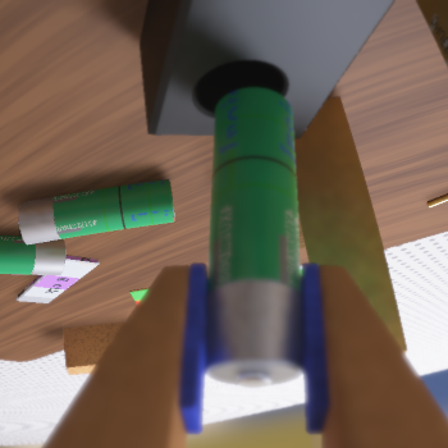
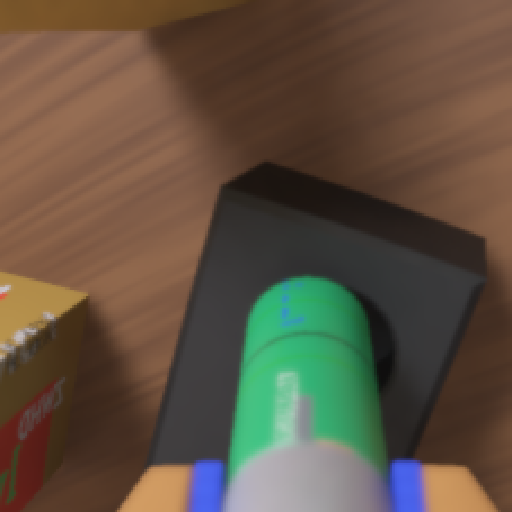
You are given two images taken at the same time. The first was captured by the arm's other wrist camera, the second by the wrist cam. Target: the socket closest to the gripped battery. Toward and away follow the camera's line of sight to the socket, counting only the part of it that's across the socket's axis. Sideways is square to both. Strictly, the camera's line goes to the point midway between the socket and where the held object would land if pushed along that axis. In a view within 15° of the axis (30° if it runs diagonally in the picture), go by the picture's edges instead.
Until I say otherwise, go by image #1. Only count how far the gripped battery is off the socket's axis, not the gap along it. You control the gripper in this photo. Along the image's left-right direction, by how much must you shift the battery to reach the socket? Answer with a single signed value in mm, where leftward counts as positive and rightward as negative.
+2 mm
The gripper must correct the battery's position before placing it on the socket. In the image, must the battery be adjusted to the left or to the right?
To the left
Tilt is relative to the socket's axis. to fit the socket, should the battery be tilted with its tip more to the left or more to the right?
left
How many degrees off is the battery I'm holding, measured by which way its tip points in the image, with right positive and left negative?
9°
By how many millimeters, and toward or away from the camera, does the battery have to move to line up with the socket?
4 mm toward the camera.
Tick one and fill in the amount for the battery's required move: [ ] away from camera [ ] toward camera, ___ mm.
Toward camera, 4 mm
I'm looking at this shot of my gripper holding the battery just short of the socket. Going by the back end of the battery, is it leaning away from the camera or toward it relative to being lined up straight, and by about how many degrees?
Toward the camera, 8°
